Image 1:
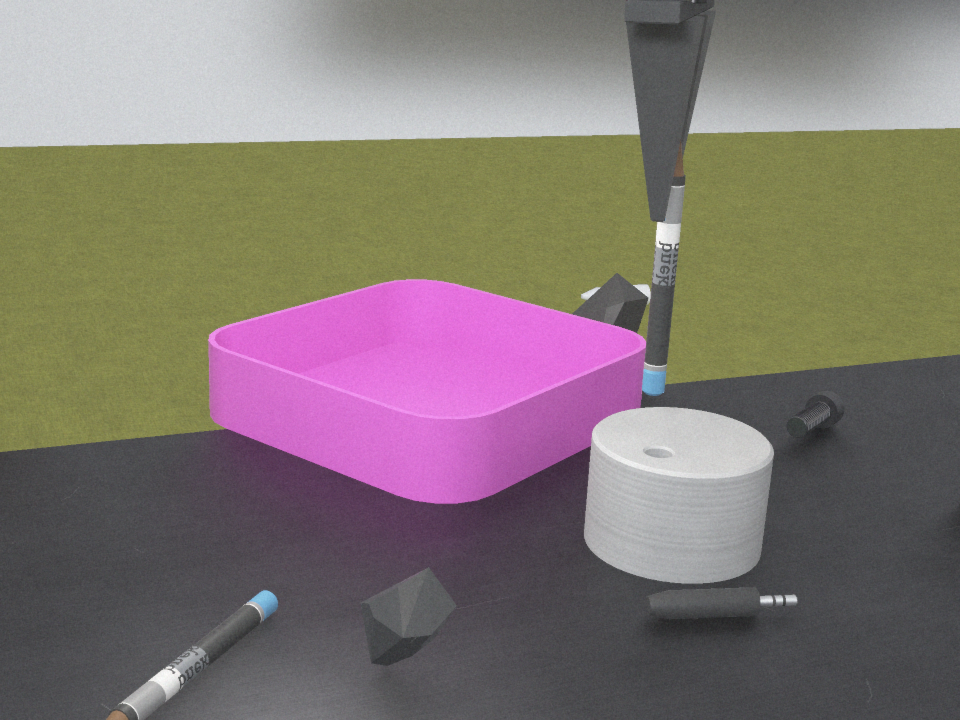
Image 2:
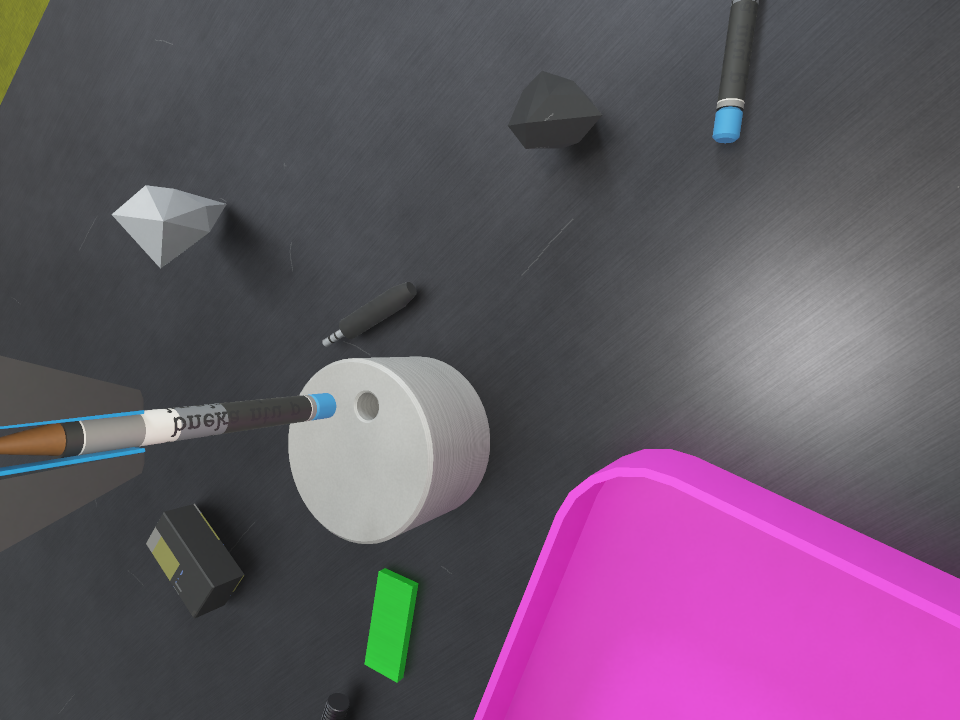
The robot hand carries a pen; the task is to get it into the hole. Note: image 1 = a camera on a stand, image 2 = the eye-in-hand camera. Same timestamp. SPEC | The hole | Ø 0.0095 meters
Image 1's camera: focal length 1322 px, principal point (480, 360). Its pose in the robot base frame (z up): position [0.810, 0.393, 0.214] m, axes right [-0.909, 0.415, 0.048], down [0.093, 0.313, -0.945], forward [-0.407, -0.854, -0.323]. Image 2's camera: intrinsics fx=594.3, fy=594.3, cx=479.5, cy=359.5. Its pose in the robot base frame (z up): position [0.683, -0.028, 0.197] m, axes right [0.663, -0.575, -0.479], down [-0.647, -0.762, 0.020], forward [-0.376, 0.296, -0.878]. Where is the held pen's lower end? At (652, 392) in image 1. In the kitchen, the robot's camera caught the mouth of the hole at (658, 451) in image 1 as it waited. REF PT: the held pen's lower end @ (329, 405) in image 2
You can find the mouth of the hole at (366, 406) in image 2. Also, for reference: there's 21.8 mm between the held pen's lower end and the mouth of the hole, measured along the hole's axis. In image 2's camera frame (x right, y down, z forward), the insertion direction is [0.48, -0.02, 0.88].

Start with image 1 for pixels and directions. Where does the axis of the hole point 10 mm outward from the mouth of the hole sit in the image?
(661, 424)

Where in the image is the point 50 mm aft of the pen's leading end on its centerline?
(666, 248)

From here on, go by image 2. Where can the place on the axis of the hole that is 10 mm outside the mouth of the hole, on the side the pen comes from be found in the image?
(346, 409)

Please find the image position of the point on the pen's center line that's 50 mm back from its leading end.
(174, 424)

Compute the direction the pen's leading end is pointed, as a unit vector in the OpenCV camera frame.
[0.48, -0.02, 0.88]

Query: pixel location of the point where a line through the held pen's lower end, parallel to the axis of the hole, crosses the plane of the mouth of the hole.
(375, 399)

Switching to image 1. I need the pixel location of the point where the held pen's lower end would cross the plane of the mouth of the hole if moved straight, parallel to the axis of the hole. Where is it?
(647, 452)

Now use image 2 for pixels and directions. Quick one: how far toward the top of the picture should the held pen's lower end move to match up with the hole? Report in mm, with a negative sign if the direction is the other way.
-2

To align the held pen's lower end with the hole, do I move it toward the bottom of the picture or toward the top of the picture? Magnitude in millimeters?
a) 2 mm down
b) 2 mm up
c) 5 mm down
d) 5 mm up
a

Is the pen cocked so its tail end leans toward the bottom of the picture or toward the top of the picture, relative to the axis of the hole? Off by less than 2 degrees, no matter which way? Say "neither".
neither

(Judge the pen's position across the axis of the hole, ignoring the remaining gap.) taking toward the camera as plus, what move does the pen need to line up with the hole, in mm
-4 mm

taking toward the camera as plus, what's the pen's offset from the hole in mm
+4 mm

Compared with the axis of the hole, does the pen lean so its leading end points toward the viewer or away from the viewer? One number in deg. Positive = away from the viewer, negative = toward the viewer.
0
